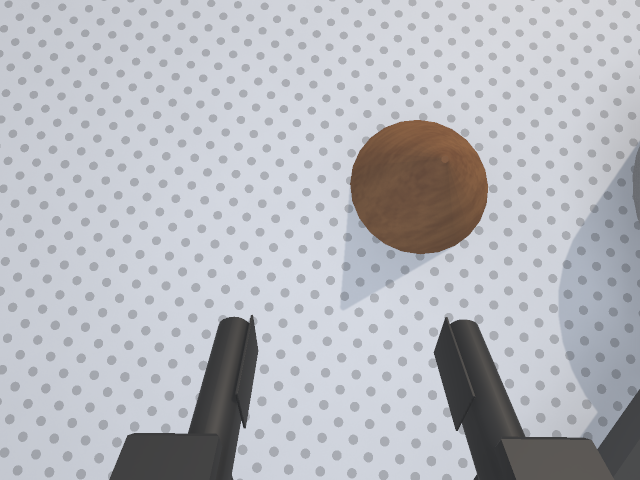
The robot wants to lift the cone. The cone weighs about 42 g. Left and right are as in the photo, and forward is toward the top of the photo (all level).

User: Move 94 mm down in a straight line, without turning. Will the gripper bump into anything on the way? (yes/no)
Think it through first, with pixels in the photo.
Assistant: Path of the gripper's tip: [347, 334] to [334, 314]
Height above the table: 76 mm to -18 mm
After 70 mm, a finger hits the table at [393, 329].
Answer: yes
